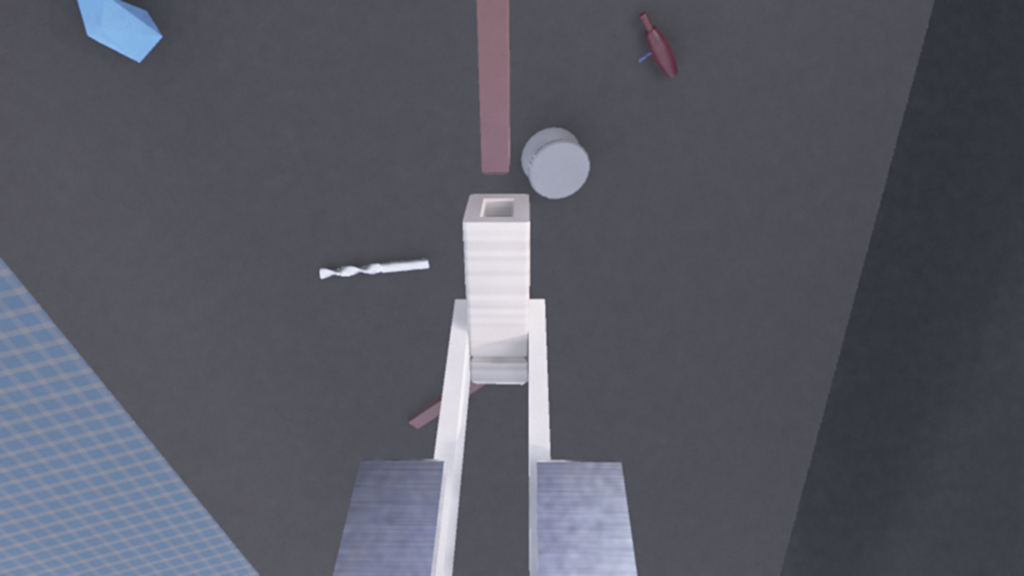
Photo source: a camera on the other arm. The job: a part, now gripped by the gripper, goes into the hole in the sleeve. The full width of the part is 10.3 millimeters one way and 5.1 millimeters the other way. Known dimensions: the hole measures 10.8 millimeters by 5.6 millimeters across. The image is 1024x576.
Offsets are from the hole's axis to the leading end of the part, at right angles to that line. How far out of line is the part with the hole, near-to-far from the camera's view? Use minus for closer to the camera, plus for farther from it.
+1.6 mm
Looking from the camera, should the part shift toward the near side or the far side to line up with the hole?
Near side
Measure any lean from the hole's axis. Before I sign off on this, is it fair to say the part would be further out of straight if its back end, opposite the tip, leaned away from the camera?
No
